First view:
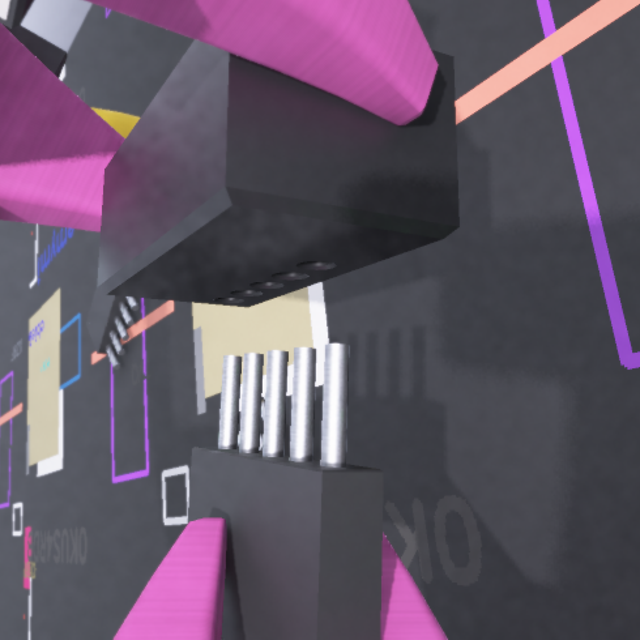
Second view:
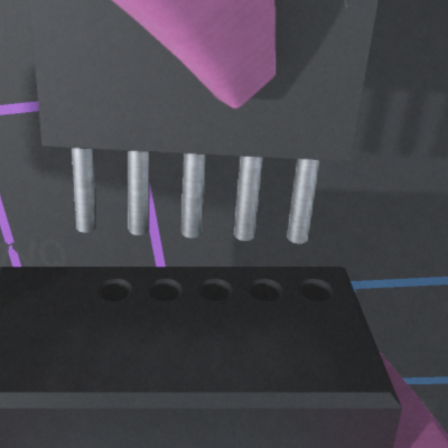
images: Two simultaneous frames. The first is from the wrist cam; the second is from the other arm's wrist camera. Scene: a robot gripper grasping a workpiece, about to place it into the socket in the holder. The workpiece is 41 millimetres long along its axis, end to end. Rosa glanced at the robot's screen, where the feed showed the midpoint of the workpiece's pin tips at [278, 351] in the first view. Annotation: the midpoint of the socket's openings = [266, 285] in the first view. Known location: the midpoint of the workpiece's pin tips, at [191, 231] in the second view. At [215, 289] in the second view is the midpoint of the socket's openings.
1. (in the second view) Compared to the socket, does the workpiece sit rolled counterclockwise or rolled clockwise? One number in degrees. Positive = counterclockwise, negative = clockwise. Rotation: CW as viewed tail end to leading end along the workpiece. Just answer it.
-3
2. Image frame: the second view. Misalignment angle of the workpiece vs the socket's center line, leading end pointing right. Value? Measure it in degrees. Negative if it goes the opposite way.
-2
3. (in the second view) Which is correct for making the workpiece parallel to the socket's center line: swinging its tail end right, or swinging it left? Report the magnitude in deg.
left, 2 degrees
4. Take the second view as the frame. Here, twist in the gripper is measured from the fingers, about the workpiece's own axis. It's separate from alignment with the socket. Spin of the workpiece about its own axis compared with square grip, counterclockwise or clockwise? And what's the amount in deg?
clockwise, 30 degrees
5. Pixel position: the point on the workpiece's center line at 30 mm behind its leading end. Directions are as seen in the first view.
[268, 561]
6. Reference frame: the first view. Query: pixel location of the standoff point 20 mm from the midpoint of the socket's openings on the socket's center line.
[264, 414]
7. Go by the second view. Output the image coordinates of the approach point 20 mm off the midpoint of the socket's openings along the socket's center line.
[218, 178]
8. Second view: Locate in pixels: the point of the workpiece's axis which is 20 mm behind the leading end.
[196, 110]
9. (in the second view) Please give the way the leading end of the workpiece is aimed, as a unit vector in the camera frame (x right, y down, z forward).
[-0.03, 0.89, 0.45]
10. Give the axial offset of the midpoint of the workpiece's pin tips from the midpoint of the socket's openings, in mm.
10.7 mm
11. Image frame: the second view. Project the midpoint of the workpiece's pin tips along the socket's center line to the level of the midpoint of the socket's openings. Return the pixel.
[191, 288]
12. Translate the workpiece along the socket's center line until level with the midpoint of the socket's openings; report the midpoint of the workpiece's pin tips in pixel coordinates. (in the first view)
[279, 281]
